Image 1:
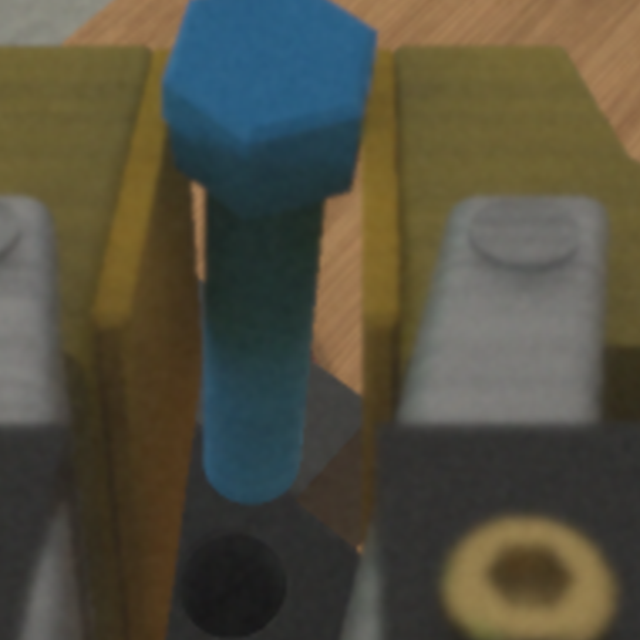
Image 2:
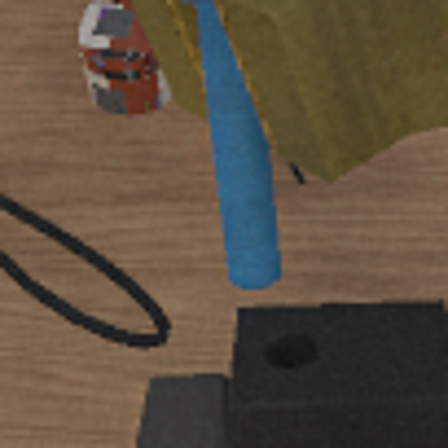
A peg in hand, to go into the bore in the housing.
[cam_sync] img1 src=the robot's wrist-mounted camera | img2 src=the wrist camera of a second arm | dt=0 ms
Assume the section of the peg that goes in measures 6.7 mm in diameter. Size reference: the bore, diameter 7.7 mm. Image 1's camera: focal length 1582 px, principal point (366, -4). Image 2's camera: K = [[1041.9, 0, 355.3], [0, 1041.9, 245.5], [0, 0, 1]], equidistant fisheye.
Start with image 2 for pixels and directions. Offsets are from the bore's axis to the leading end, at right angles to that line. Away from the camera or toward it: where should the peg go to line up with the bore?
Away from it
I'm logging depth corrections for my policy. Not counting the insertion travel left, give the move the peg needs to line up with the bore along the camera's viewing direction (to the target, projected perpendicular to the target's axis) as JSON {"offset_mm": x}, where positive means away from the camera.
{"offset_mm": 0.9}
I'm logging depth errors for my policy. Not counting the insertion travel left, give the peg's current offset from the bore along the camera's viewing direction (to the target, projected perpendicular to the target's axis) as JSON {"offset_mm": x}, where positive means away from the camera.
{"offset_mm": -0.9}
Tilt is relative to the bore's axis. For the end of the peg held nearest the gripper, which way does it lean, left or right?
left
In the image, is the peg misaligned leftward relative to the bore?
Yes
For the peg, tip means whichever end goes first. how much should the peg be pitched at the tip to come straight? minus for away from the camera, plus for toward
-2°
